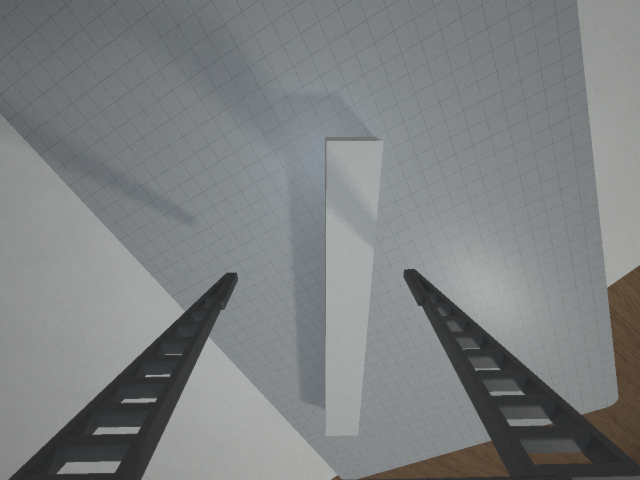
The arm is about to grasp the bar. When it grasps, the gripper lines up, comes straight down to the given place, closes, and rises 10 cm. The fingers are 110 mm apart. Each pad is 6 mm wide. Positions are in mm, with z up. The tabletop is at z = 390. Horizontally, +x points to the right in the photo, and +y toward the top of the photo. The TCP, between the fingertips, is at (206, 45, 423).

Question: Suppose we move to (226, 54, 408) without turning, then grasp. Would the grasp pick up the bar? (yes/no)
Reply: yes

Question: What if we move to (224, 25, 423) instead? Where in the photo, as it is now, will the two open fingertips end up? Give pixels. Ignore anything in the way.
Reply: (267, 301) and (425, 297)

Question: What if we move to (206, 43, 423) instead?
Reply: (238, 278) and (403, 275)

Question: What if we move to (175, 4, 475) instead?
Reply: (168, 388) and (365, 384)

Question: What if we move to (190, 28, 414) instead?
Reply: (222, 290) and (375, 287)

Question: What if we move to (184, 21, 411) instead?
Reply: (217, 294) and (365, 292)

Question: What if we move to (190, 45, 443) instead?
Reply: (203, 294) and (387, 290)

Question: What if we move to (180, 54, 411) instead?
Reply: (203, 256) and (362, 253)
